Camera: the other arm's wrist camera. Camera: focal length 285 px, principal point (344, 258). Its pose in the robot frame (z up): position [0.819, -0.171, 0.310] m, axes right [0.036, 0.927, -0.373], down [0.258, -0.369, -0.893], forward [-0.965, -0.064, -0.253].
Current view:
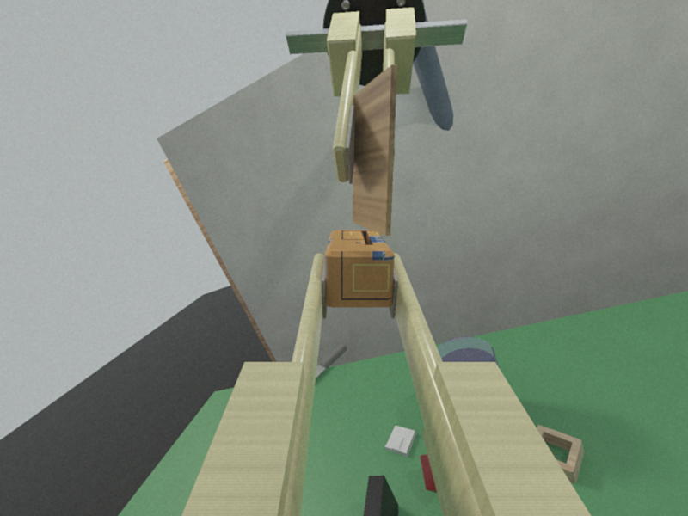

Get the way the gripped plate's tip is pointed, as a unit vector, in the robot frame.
[0.00, -0.37, -0.93]
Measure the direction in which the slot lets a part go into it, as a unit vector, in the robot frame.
[0.00, -0.37, -0.93]
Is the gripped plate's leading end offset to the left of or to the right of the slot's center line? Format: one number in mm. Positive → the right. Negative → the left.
1.2
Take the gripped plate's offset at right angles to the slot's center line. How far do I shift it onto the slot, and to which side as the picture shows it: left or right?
1.2 mm to the left
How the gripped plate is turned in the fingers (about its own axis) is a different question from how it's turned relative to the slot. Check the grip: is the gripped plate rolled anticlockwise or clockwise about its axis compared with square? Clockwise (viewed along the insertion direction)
anticlockwise
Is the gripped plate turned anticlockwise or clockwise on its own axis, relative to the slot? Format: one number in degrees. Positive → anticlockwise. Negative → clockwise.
18
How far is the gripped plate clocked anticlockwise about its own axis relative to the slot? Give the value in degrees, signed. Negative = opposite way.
18
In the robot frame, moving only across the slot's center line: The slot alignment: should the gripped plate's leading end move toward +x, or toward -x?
-x
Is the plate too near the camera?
Yes
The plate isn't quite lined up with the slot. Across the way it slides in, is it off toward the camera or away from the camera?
toward
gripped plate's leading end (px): (369, 228)
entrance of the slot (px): (366, 237)
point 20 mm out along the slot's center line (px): (367, 200)
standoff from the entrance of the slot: 7.9 mm
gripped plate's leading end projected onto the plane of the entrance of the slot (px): (368, 244)
